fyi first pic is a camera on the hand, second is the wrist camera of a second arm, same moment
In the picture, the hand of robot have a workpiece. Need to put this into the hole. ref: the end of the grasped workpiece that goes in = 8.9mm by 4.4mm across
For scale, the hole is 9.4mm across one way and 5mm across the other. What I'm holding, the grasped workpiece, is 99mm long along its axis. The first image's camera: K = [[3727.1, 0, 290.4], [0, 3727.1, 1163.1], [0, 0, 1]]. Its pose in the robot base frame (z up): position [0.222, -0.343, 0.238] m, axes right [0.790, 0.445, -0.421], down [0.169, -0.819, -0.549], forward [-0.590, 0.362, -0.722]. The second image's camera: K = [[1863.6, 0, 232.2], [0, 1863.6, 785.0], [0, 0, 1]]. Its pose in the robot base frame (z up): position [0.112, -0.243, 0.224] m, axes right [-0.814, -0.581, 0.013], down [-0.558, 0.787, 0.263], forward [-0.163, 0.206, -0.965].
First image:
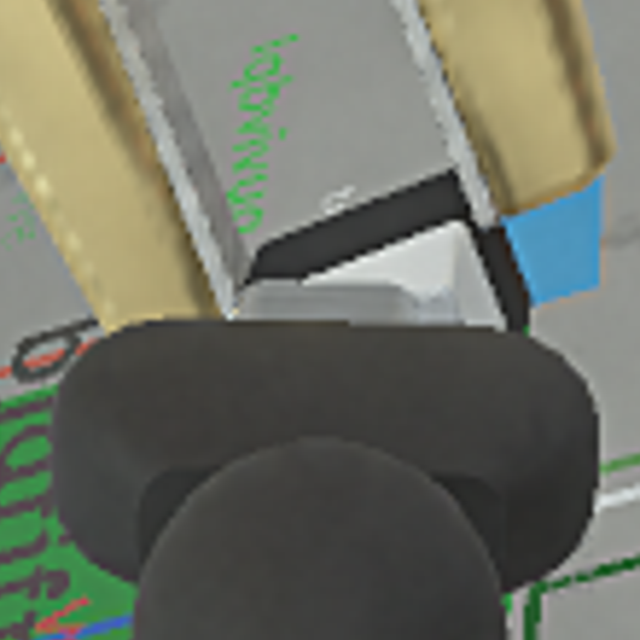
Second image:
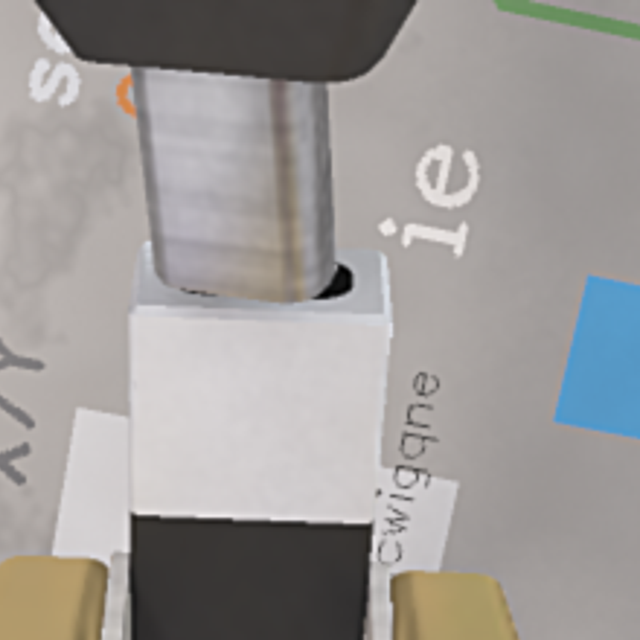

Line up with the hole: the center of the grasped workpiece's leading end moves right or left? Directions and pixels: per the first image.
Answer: right
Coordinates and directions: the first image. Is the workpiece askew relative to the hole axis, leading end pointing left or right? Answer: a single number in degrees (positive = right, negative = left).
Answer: -4
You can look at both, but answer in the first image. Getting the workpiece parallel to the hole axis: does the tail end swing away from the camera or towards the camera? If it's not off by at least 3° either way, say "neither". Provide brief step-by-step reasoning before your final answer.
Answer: If it were straight, the workpiece would be seen about 17° from end-on
It's seen about 12° from end-on
Its tail end leans 17 - 12 = 5° towards the camera, so its leading end points away from the camera
Final answer: away
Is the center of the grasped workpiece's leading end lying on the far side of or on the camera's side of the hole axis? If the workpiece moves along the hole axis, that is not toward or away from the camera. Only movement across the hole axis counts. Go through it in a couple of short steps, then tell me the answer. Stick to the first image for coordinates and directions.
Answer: The first image: leading end at (327, 325), hole at (355, 412)
The second image: leading end at (245, 276), hole at (261, 276)
Let g be the gap along the axis, d the offset away from the first image's camera, and s the offset to the right in the first image
s ≈ -2.6 mm
In the first image it looks -3.5 mm out along the axis: 0.32 g + 0.95 d + 0.02 s = -3.5
In the second image it looks 0.0 mm out along the axis: 0.91 g + 0.31 d + 0.25 s = 0.0
Solving: g = 2.2 mm, d = -4.4 mm
Final answer: camera's side
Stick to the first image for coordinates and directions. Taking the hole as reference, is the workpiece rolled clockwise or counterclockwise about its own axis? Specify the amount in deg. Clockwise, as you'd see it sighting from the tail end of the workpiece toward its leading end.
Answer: 24° clockwise
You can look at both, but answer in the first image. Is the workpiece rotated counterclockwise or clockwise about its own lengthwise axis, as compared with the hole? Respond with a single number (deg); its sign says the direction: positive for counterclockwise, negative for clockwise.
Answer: -24
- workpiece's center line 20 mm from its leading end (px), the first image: (324, 426)
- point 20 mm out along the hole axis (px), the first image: (316, 551)
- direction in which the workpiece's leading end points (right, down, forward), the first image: [0.01, -0.42, 0.91]
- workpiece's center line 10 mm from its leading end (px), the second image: (228, 69)
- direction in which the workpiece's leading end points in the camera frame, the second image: [0.08, 0.75, 0.65]
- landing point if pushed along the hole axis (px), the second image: (244, 318)
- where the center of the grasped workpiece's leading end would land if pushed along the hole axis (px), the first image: (331, 312)
